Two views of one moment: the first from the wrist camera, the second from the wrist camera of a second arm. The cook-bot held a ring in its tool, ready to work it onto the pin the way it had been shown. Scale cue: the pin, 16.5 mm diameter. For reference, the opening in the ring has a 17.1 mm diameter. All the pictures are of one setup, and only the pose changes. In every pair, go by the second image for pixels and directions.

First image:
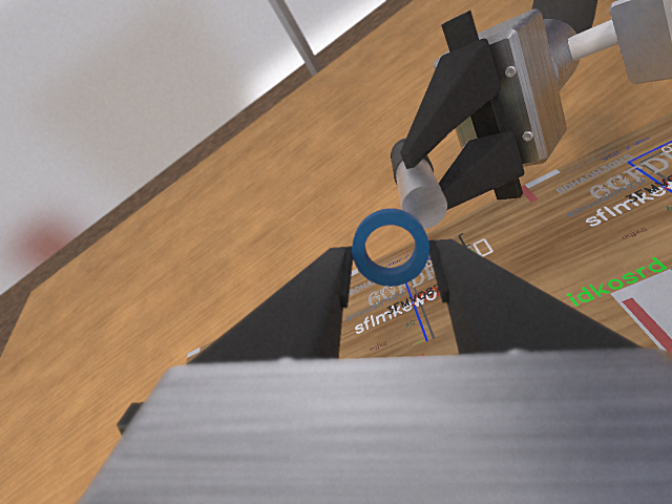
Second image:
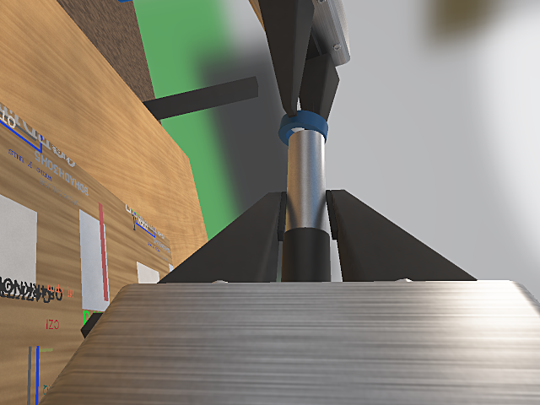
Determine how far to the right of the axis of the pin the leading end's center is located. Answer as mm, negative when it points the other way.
-2

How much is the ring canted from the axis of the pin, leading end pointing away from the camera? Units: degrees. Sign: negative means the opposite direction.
3.3

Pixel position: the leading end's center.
x=301, y=137

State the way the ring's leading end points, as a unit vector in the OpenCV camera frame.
[-0.20, 0.91, -0.36]

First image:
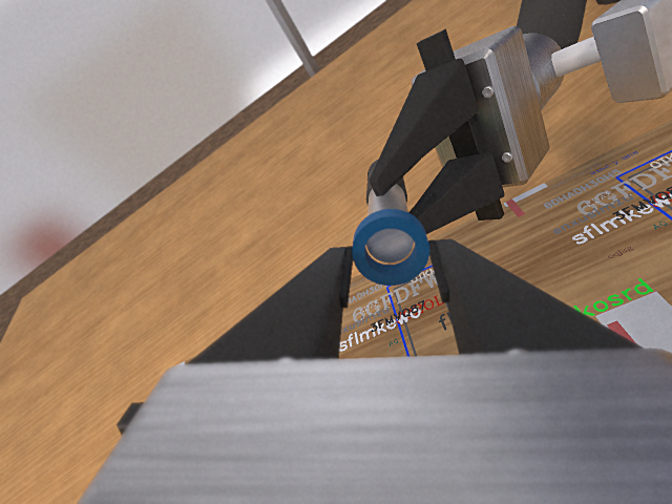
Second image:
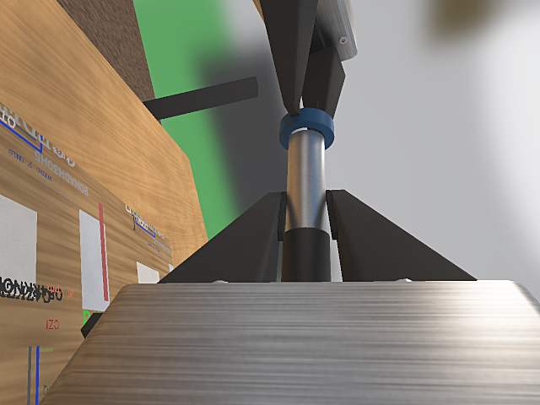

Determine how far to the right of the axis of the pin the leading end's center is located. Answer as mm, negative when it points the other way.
0

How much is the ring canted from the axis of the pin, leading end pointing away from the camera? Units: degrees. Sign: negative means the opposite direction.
0.0

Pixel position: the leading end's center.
x=306, y=139

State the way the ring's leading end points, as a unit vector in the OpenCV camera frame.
[-0.05, 0.90, -0.43]

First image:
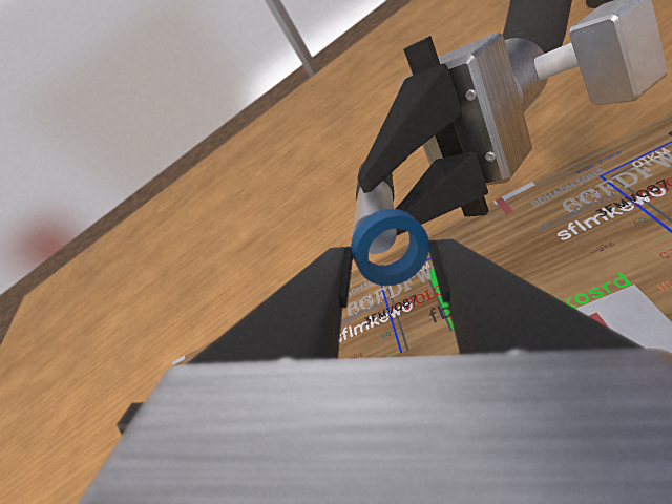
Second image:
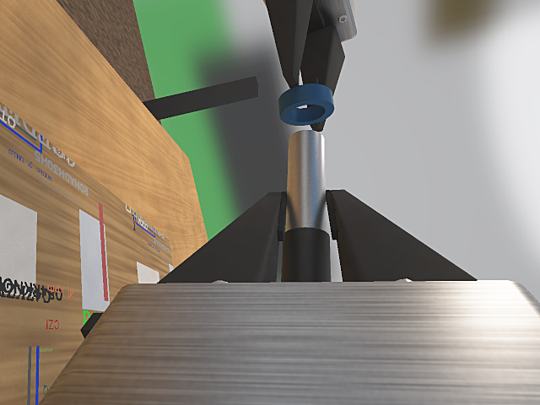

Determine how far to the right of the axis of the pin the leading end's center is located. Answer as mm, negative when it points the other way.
0

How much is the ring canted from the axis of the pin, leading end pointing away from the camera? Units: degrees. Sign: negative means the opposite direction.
15.2

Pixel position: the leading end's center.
x=306, y=113

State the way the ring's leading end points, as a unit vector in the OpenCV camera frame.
[0.10, 0.98, -0.19]
